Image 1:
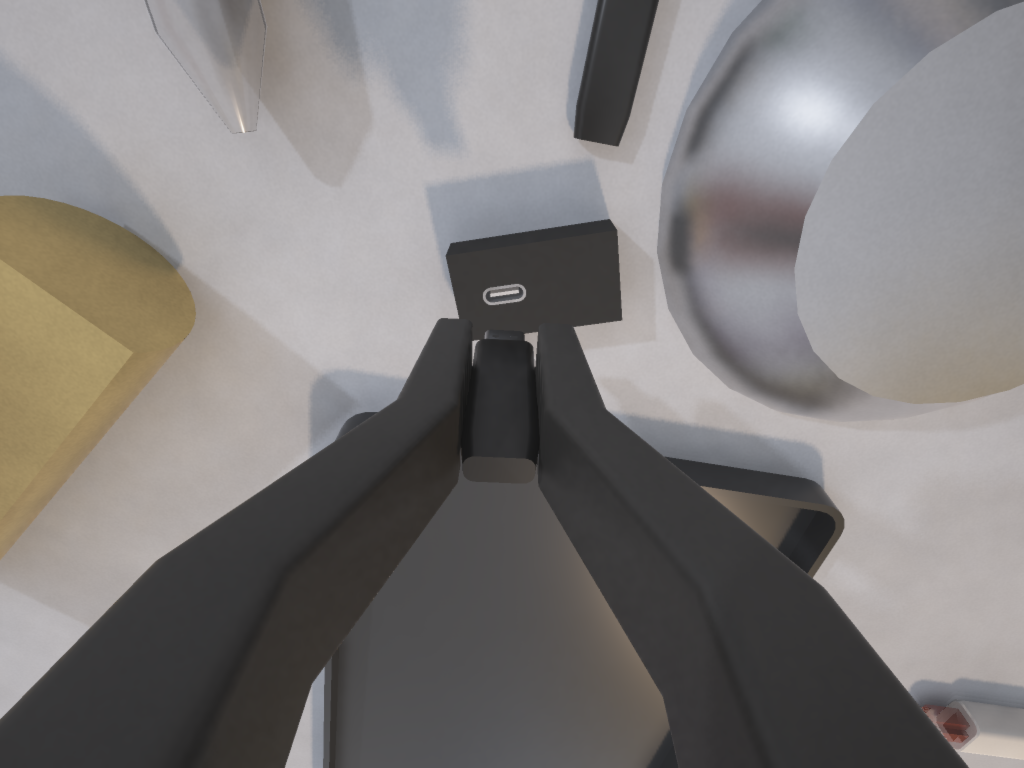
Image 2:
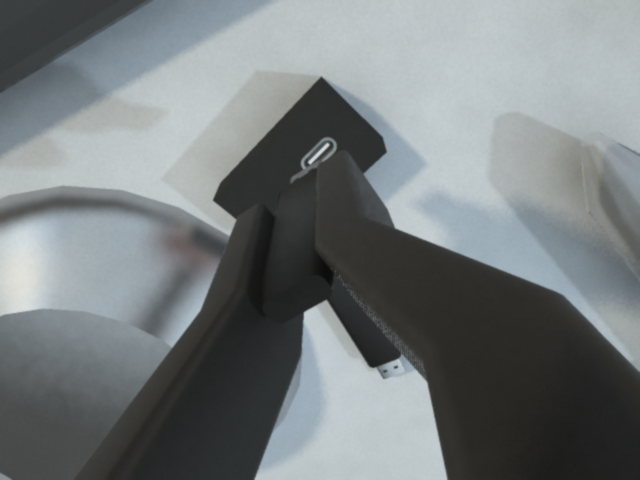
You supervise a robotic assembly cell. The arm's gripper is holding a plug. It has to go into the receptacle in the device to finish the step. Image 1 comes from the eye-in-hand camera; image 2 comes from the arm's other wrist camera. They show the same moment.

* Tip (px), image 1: (504, 335)
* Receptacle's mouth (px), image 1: (504, 294)
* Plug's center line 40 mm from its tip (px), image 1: (499, 453)
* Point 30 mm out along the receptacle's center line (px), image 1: (501, 352)
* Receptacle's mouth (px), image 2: (318, 154)
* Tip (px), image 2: (307, 173)
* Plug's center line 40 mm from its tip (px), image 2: (298, 284)
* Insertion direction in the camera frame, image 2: [0.01, -0.49, 0.87]
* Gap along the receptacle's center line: 16 mm
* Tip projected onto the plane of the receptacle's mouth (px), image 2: (309, 146)
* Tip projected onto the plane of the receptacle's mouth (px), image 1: (506, 306)
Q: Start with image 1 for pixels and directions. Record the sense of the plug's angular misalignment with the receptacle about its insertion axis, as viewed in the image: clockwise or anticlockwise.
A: clockwise
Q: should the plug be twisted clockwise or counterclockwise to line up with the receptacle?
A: counterclockwise
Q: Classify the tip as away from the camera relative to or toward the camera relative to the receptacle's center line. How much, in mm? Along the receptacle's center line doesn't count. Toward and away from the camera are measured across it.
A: Away, 3 mm
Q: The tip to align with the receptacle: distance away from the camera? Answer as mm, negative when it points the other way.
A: -3
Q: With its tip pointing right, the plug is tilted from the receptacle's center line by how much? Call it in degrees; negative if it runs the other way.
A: 0
